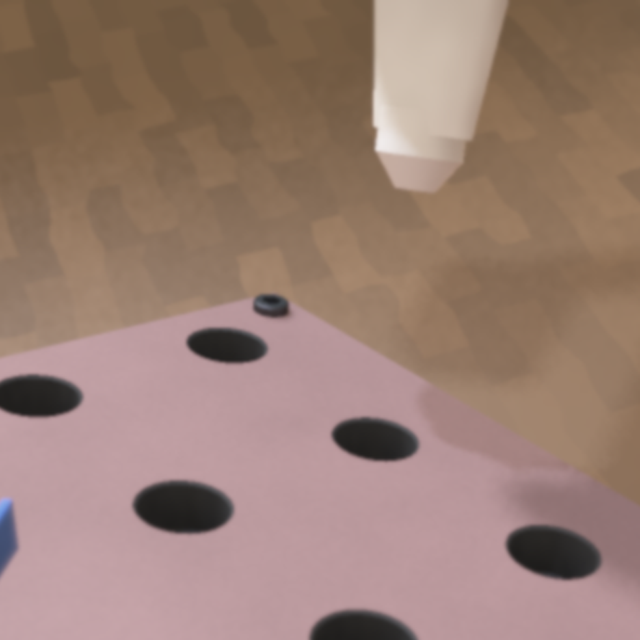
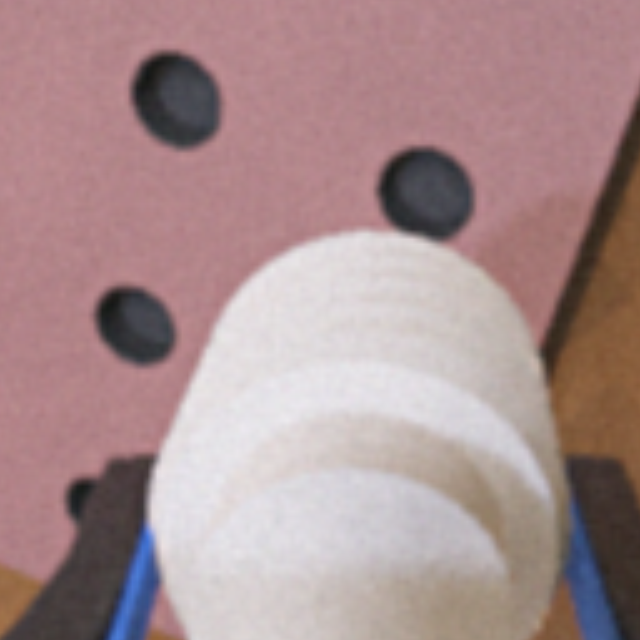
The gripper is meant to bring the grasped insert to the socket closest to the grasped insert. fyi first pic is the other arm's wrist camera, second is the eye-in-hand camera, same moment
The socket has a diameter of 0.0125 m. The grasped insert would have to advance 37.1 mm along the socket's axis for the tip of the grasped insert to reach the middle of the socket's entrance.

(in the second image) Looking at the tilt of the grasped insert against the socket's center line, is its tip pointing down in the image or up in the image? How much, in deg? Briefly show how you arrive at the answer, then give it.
Tip at (381, 306)
50 mm back along its center line: (361, 510)
If it were straight, that would be at (202, 578)
The difference has a component of 80.2 px up in the image
At about 10.87 px/mm, that's 80.2 / 10.87 = 7.4 mm
Its tail end leans asin(7.4 / 50) = 9° that way, so its tip points down in the image
Answer: 9 degrees down
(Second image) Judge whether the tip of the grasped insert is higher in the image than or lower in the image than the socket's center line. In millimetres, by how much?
2.1 mm higher
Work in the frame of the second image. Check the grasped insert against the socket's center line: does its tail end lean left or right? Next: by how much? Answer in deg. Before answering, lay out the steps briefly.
Tip at (381, 306)
50 mm back along its center line: (361, 510)
If it were straight, that would be at (202, 578)
The difference has a component of 155.3 px right
At about 12.66 px/mm, that's 155.3 / 12.66 = 12.3 mm
Its tail end leans asin(12.3 / 50) = 14° that way, so its tip points left
Answer: 14 degrees right
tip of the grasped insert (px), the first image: (415, 189)
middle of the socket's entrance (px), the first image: (375, 438)
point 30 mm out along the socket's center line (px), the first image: (403, 251)
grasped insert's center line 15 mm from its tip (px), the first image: (429, 77)
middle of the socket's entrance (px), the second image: (425, 195)
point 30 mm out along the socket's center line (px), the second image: (357, 291)
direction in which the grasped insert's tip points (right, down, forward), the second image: [0.04, -0.40, 0.91]
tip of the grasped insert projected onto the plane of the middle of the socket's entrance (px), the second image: (462, 184)
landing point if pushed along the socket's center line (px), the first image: (380, 422)
